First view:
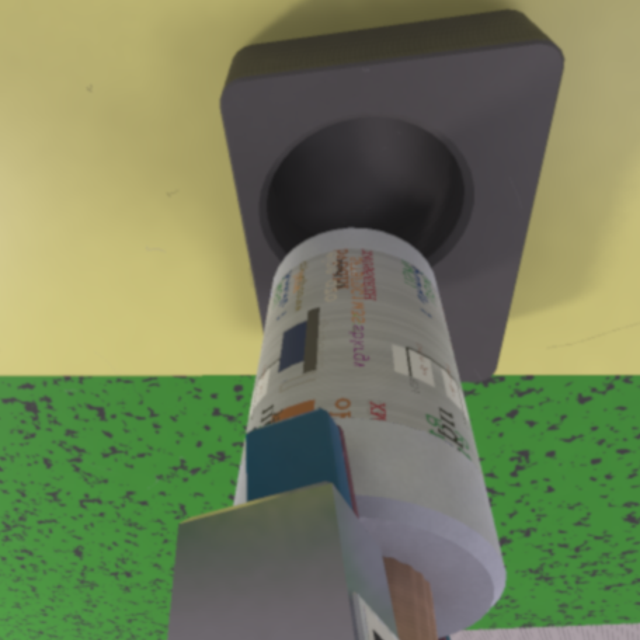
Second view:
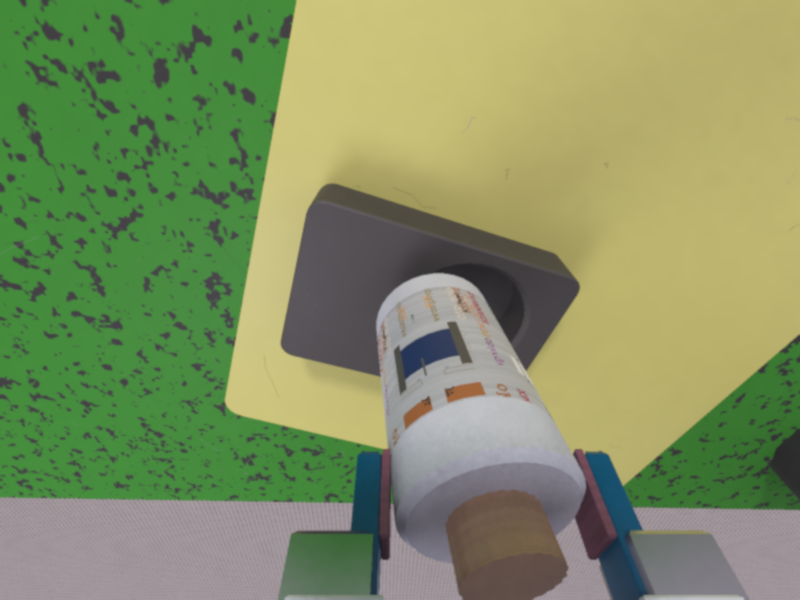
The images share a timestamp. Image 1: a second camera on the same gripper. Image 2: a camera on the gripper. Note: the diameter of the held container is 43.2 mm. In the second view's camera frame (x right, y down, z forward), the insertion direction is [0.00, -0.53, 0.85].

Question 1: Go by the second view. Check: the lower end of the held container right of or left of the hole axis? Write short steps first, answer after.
Leading end at [431, 320], hole at [464, 321]
Gap along the axis ≈ 12.5 mm
Pushed straight in, it lands at [429, 303]
Its miss has a component of 30.9 px left
Scale that way ≈ 2.38 px/mm
Offset = 30.9 / 2.38 = 13.0 mm
Answer: Left
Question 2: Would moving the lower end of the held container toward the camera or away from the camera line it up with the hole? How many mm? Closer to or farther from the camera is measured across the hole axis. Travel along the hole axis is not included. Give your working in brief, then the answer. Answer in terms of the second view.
The second view: leading end at [431, 320], hole at [464, 321]
The first view: leading end at [352, 293], hole at [363, 212]
Let g be the gap along the axis, d the offset away from the second view's camera, and s the offset to the right in the second view
s ≈ -13.0 mm
In the second view it looks -3.2 mm out along the axis: 0.59 g + 0.8 d + 0.05 s = -3.2
In the first view it looks 21.1 mm out along the axis: 0.56 g - 0.35 d - 0.75 s = 21.1
Solving: g = 12.5 mm, d = -12.4 mm
Answer: Away, 12.4 mm
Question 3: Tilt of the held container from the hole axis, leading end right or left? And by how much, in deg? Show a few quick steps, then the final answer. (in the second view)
Leading end at [431, 320]
50 mm back along its center line: [463, 422]
If it were straight, that would be at [444, 424]
The difference has a component of 19.3 px right
At about 3.62 px/mm, that's 19.3 / 3.62 = 5.3 mm
Its back end leans asin(5.3 / 50) = 6° that way, so its leading end points left
Answer: Left, 6 degrees
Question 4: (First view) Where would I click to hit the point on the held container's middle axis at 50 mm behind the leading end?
[355, 446]
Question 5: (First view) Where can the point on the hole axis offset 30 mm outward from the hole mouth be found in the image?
[373, 287]
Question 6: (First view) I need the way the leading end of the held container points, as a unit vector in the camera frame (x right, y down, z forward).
[0.15, -0.58, 0.80]
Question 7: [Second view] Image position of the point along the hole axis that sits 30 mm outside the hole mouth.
[476, 369]
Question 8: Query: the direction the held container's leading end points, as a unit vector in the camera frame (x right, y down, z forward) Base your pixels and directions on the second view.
[-0.11, -0.52, 0.85]
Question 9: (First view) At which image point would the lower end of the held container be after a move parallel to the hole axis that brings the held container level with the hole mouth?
[349, 264]
